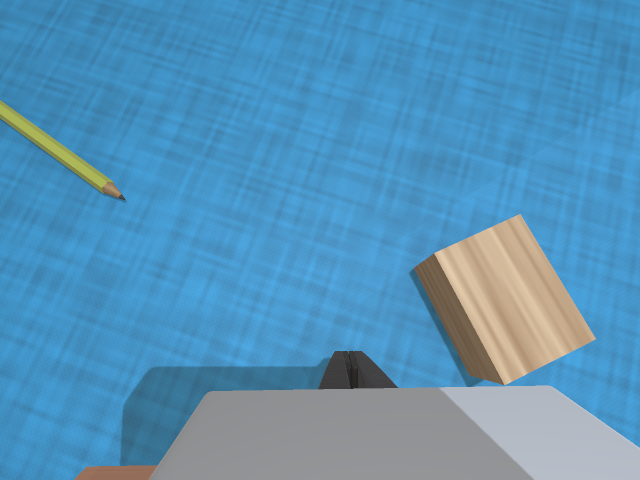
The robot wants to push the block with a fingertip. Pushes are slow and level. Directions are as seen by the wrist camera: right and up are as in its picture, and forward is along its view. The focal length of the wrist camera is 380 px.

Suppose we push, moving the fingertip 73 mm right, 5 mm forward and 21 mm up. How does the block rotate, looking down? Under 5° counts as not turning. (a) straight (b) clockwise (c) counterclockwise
c

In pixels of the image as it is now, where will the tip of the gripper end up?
(533, 313)

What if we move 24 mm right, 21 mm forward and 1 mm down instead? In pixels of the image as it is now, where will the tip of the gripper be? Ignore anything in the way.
(398, 356)
